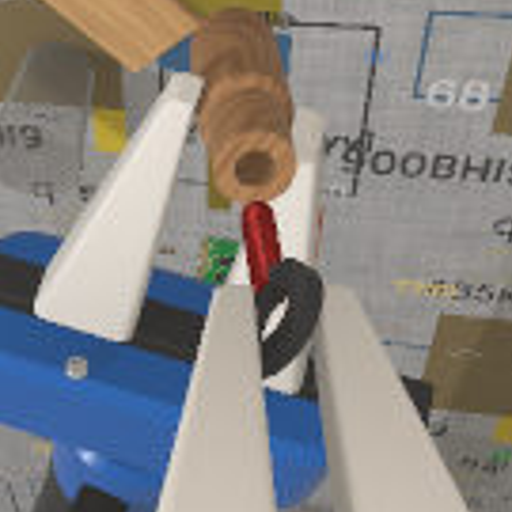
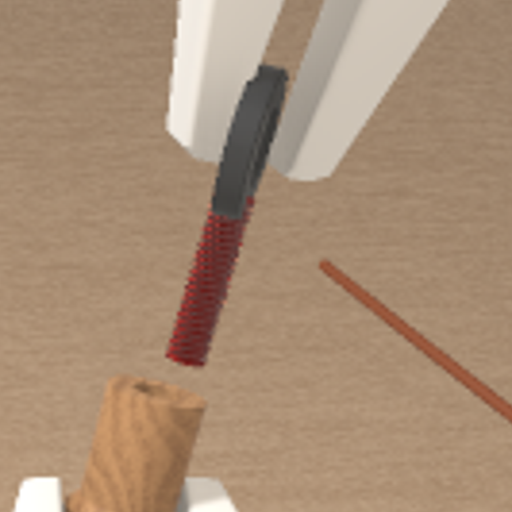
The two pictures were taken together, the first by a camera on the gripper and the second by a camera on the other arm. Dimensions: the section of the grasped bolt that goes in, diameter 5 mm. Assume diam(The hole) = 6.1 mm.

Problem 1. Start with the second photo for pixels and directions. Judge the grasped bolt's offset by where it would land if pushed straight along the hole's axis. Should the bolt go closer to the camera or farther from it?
Farther
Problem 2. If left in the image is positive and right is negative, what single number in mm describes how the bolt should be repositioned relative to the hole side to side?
+2.2 mm
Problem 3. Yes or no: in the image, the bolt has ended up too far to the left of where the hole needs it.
No
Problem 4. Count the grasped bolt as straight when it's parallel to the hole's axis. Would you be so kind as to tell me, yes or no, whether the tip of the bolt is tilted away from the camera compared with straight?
Yes
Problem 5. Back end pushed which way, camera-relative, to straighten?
Away from the camera.
